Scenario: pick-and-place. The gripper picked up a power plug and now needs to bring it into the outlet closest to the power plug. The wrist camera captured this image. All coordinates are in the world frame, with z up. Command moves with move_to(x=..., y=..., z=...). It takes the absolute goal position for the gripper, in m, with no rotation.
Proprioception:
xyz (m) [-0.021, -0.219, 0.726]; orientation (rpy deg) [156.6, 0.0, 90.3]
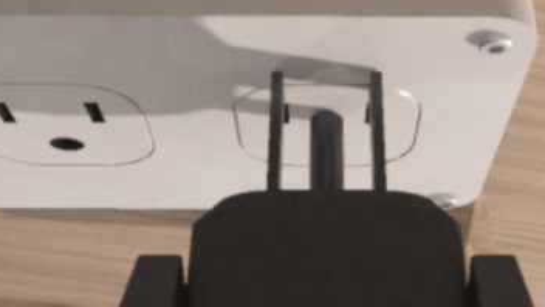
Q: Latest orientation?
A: [156.6, 0.0, 90.3]
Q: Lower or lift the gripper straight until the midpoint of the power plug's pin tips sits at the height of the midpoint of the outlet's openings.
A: move_to(x=-0.021, y=-0.219, z=0.726)
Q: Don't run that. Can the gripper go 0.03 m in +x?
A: move_to(x=0.009, y=-0.219, z=0.726)
